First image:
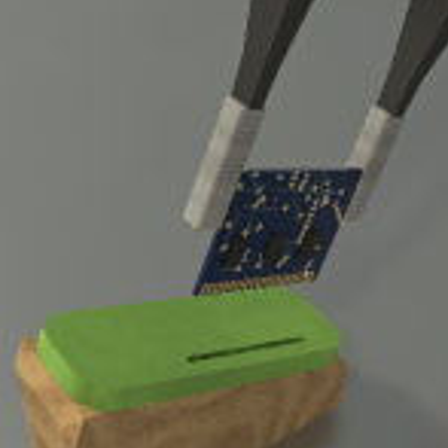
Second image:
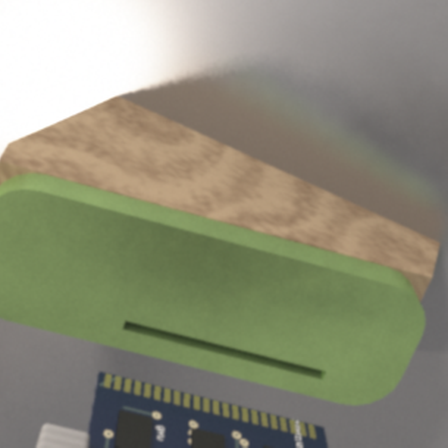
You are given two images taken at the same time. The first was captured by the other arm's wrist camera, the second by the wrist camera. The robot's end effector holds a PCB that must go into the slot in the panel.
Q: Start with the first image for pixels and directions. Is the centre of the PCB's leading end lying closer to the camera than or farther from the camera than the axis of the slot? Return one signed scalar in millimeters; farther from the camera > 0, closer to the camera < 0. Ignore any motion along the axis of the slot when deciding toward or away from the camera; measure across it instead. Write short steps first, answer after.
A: The first image: leading end at (256, 287), slot at (249, 348)
The second image: leading end at (211, 401), slot at (225, 350)
Let g be the gap along the axis, d the offset away from the first image's camera, and s the offset to the right in the first image
s ≈ -5.0 mm
In the first image it looks 16.5 mm out along the axis: 0.86 g + 0.51 d + 0.01 s = 16.5
In the second image it looks -3.4 mm across the axis (right is positive): 0.95 d + 0.3 s = -3.4
Solving: g = 20.4 mm, d = -2.0 mm
Answer: -2.0
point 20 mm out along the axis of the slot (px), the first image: (273, 292)
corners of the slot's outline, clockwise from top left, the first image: (184, 357), (302, 336), (307, 340), (189, 362)
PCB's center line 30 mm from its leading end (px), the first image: (295, 195)
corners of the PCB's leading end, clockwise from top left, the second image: (101, 370), (321, 425), (319, 431), (99, 377)
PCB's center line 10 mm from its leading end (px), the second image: (212, 440)
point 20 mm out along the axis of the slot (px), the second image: (229, 416)
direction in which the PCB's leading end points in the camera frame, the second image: [0.01, -0.34, 0.94]
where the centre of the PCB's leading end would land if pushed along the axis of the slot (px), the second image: (209, 336)
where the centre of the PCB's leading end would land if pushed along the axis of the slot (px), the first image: (232, 345)
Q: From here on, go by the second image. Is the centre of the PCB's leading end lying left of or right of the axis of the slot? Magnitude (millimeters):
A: left, 3.4 mm
